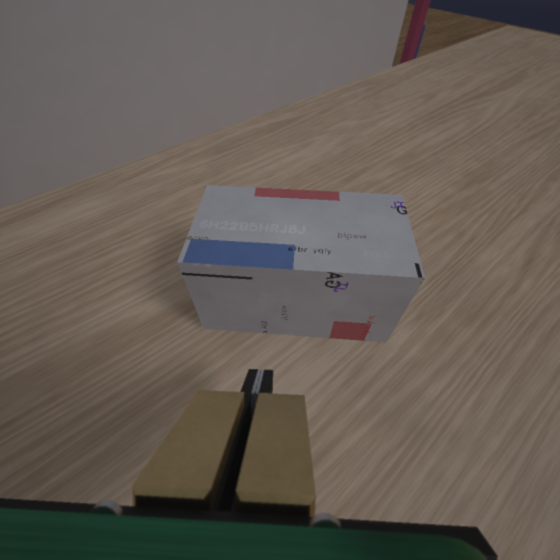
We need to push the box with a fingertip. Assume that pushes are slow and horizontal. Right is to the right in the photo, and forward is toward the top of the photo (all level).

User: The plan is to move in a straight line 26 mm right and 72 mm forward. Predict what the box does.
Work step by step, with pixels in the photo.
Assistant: The push goes from [260, 389] to [312, 260].
In the photo, it goes mostly up.
The center of mass is at [298, 265]. Projected to the push's height, it's at [299, 247].
The push's line passes right of the center of mass.
Pushing up, right of the center of mass, turns it counterclockwise.
Answer: It slides, and turns counterclockwise by about 10° (seen from above).

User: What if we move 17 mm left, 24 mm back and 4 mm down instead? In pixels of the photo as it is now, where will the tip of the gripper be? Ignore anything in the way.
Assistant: [212, 456]

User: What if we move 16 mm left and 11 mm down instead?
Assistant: [226, 396]
